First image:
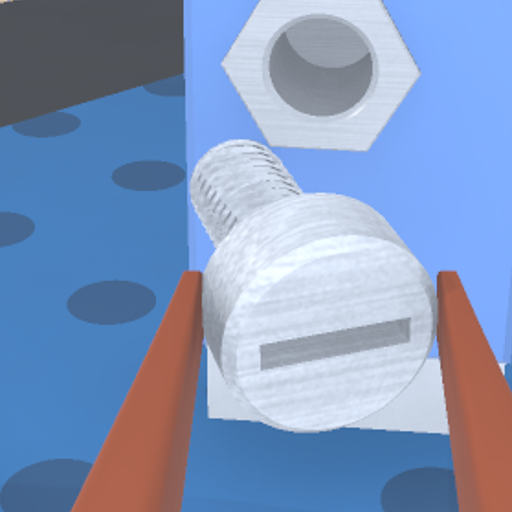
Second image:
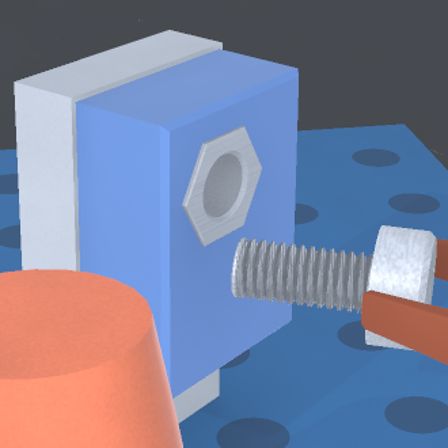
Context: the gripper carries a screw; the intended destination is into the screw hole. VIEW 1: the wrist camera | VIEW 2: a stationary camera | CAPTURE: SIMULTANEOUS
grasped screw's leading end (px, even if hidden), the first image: (235, 181)
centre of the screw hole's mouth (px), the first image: (320, 70)
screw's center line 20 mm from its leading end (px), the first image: (271, 239)
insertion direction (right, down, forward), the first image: [0.08, -0.43, 0.90]
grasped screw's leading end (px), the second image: (238, 267)
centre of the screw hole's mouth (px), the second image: (225, 186)
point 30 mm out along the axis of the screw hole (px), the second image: (321, 214)
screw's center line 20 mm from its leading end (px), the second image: (315, 276)
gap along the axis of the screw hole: 13.4 mm
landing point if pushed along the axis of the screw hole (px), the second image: (196, 253)
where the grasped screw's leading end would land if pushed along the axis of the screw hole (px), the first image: (246, 148)
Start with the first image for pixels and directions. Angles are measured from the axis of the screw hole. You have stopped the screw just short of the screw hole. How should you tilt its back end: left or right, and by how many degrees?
Left, 23.0°
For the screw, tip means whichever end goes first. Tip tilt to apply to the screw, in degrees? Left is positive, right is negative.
-23.0°
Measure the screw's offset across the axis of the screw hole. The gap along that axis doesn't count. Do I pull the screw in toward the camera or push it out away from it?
Pull it in toward the camera, 17.4 mm.
